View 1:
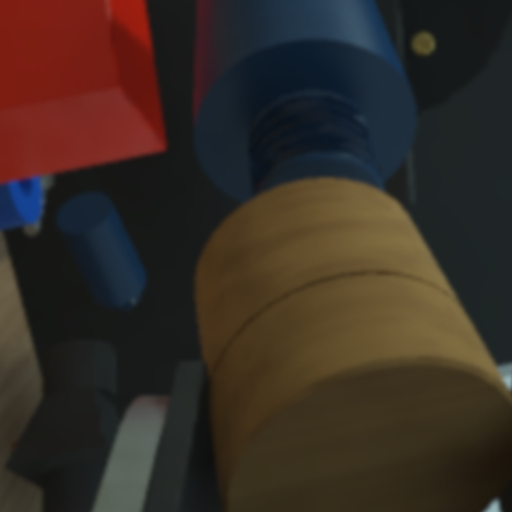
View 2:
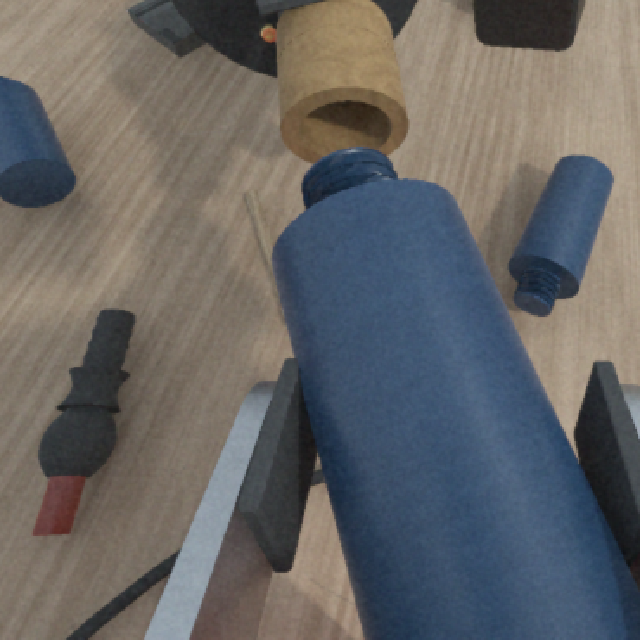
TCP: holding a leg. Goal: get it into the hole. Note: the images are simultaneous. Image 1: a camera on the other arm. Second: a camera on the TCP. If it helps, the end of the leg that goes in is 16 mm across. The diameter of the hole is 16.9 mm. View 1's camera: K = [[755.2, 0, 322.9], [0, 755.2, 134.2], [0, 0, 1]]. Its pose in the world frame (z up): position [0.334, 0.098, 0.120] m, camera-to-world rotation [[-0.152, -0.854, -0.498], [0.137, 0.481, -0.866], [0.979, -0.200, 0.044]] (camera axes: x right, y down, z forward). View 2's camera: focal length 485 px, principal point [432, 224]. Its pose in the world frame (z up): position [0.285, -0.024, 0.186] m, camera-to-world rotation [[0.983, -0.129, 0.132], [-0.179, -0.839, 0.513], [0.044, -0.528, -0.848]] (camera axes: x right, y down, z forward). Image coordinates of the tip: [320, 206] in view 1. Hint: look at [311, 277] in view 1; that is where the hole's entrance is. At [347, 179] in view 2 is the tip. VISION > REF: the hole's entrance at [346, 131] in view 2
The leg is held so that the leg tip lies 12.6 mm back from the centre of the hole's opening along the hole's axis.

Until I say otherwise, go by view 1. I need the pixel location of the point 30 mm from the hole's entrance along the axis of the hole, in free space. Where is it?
[264, 139]
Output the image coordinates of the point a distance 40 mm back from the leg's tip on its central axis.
[287, 27]
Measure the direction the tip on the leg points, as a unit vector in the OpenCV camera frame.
[0.13, 0.63, -0.76]
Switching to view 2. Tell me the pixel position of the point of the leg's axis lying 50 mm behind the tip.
[463, 505]
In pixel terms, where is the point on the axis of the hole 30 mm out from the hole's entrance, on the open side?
[365, 284]
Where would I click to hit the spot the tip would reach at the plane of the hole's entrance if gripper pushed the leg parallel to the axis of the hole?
[340, 119]
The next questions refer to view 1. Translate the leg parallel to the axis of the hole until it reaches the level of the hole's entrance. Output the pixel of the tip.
[348, 272]
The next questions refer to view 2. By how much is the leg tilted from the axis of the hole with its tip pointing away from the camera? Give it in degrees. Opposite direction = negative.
7
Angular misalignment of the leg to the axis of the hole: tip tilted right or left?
Left
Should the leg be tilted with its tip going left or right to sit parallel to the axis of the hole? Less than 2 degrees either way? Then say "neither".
Right
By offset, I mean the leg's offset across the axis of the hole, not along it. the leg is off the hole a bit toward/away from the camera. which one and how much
toward, 3.8 mm
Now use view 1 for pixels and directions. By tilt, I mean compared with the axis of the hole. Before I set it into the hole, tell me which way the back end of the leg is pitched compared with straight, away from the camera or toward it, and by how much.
Toward the camera by 9°
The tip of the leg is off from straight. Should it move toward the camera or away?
toward
